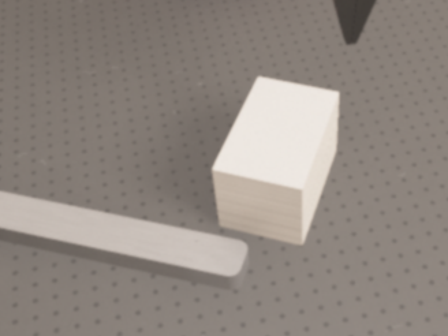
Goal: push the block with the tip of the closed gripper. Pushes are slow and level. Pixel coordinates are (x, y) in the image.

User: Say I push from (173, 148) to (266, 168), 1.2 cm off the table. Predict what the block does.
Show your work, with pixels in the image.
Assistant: In the image, it goes mostly right.
The center of mass is at (279, 158). Projected to the push's height, it's at (280, 172).
The push's line passes through the center of mass.
Pushing right, through the center of mass, slides it with almost no turn.
Answer: It slides along with almost no turn.
